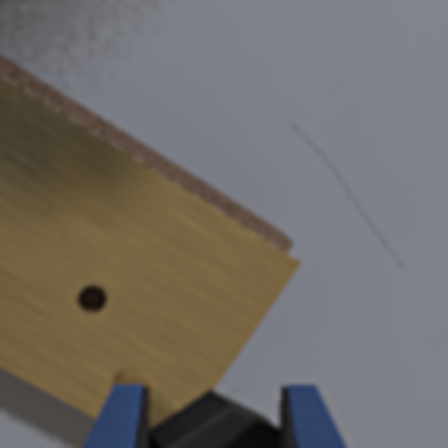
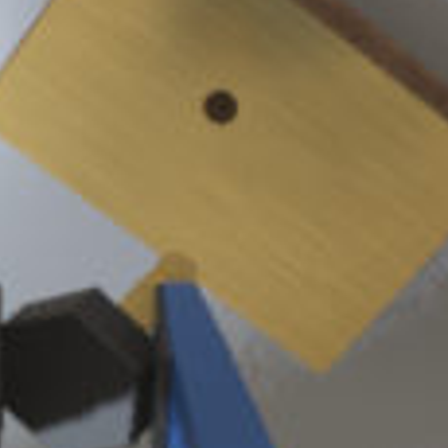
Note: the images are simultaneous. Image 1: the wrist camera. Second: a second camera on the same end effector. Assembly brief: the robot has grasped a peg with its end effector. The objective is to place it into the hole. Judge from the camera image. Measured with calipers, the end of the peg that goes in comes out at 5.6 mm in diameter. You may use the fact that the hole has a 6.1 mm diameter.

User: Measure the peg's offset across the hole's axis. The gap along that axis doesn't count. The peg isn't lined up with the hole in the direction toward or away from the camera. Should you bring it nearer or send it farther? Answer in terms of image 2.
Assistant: Nearer

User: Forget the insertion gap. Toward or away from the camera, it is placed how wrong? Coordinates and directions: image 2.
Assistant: Too far away from the camera

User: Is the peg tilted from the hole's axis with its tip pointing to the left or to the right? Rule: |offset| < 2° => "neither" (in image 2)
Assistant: right

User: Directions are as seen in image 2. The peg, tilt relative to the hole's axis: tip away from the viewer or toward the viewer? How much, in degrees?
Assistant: toward, 4°

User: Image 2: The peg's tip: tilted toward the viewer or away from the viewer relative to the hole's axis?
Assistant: toward
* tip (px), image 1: (128, 382)
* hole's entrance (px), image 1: (92, 299)
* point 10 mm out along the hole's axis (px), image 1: (97, 316)
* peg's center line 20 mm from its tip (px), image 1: (180, 434)
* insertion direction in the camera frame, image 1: [-0.15, -0.32, 0.93]
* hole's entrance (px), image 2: (220, 107)
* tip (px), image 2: (177, 272)
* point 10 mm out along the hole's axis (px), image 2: (214, 125)
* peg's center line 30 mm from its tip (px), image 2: (80, 371)
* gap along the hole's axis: 54.9 mm
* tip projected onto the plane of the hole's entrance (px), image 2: (220, 141)
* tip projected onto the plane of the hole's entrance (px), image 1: (89, 271)

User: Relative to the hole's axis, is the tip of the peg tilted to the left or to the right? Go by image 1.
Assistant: left

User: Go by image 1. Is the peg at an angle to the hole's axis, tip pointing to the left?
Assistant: yes

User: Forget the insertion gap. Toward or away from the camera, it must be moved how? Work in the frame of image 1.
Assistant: Away from the camera

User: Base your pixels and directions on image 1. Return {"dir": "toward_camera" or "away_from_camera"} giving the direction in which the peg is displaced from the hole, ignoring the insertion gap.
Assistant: {"dir": "toward_camera"}
